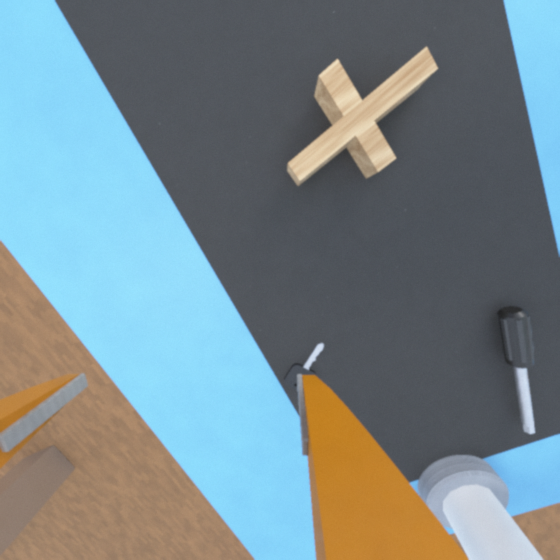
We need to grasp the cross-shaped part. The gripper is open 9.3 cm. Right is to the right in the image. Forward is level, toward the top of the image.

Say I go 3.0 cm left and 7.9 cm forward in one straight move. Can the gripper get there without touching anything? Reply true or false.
true
